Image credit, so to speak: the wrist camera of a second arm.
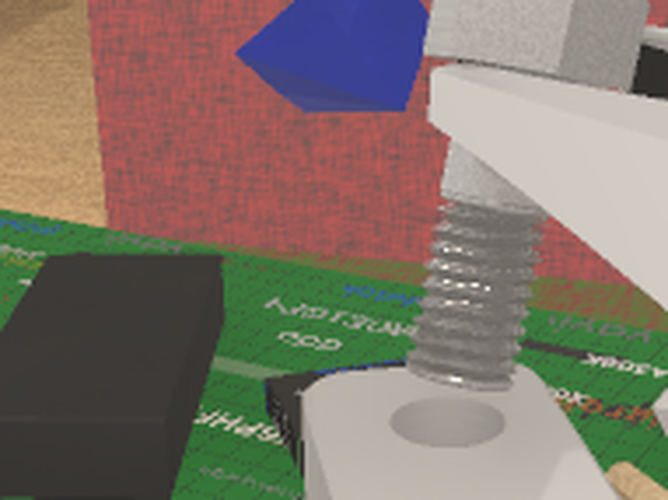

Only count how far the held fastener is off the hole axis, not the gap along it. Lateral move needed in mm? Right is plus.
-1.7 mm
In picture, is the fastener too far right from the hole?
Yes
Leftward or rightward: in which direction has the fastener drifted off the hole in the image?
Rightward
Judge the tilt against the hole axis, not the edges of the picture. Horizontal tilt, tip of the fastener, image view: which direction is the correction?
Right
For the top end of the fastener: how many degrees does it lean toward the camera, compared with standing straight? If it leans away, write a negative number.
-15.2°
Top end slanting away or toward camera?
away
